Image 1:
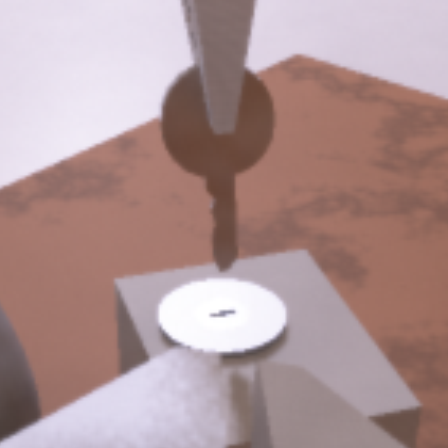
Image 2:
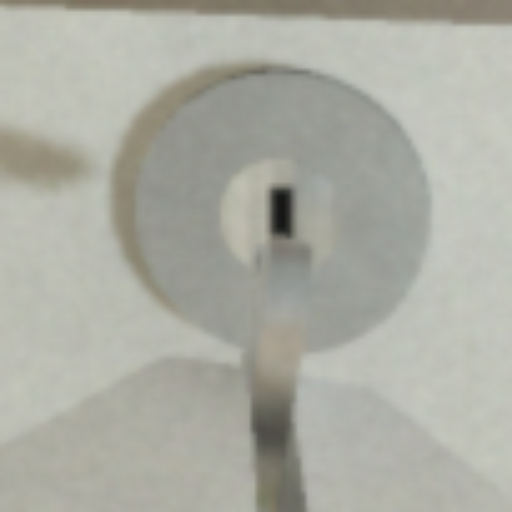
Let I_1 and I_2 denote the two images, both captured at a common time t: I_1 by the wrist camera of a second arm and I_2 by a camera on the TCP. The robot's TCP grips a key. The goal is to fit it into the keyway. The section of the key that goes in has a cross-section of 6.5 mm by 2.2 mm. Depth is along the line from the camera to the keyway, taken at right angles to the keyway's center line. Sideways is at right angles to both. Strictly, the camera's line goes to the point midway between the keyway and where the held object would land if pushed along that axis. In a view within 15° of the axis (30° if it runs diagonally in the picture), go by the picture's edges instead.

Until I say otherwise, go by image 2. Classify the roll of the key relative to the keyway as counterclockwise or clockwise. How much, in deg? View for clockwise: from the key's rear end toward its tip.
9° clockwise
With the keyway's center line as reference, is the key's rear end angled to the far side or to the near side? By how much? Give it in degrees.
3° to the near side
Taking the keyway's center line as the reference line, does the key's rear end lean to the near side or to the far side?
Near side
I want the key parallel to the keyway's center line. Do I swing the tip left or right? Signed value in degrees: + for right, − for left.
8
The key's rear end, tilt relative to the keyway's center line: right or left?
Right
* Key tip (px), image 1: [223, 269]
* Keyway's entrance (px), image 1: [222, 313]
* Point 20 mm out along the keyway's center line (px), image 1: [223, 239]
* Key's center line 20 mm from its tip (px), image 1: [219, 185]
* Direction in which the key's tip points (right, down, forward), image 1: [0.03, 0.88, 0.48]
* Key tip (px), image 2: [263, 256]
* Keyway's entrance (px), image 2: [280, 218]
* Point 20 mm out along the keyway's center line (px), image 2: [251, 281]
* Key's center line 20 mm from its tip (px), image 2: [263, 328]
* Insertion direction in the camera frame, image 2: [0.14, -0.37, 0.92]
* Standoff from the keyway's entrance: 12.2 mm
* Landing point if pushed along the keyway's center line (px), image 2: [280, 219]
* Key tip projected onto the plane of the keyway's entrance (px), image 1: [222, 313]
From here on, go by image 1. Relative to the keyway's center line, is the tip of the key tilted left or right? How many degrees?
3° right
